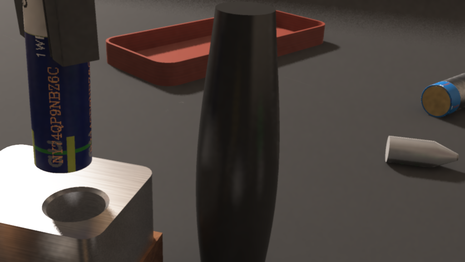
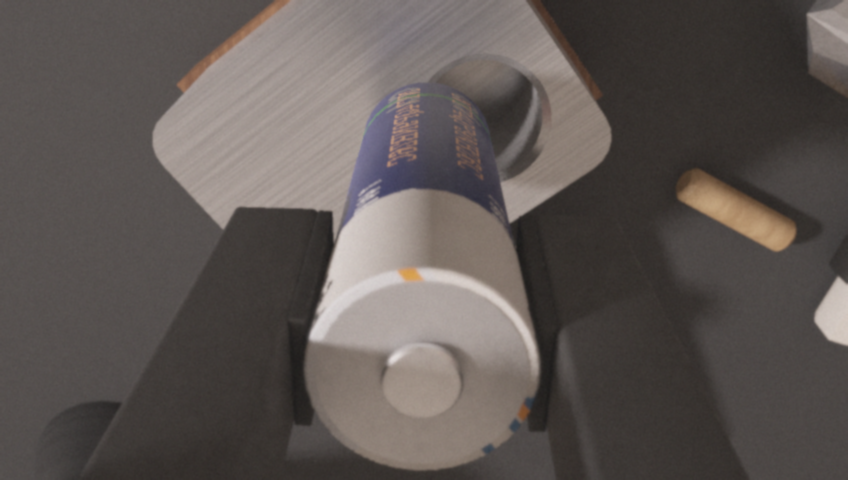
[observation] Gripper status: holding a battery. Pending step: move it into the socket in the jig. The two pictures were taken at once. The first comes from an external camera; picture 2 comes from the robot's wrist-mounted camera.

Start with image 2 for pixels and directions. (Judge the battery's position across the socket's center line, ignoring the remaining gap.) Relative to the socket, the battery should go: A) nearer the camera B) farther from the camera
B
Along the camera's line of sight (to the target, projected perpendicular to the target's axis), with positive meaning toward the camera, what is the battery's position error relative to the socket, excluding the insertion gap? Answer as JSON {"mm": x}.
{"mm": 1}
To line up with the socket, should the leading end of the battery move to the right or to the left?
right
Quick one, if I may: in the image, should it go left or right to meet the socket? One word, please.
right
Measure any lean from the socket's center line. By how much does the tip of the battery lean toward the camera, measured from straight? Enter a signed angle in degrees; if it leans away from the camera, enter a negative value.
-3°
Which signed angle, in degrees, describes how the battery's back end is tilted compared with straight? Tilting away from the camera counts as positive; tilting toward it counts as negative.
-3°
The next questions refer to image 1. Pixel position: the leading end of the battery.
(63, 161)
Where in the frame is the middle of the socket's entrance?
(76, 203)
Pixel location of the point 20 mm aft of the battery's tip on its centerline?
(61, 111)
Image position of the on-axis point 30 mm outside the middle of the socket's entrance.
(69, 130)
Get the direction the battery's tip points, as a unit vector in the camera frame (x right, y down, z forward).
[-0.08, 0.91, 0.40]
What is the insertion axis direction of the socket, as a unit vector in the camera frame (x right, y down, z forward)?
[-0.04, 0.90, 0.43]
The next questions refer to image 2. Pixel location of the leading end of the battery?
(426, 144)
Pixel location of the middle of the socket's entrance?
(482, 121)
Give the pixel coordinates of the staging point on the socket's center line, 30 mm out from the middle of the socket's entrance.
(493, 186)
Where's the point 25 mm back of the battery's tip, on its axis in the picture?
(425, 198)
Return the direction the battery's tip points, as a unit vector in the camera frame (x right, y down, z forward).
[0.01, -0.40, 0.92]
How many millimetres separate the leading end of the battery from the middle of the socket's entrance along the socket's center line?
13 mm
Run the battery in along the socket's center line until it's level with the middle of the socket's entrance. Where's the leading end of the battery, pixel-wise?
(427, 119)
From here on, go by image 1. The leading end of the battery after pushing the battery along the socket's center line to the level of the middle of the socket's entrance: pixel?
(66, 191)
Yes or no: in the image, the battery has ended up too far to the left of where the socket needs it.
Yes
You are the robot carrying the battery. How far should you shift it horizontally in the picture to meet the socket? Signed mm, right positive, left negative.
+3 mm
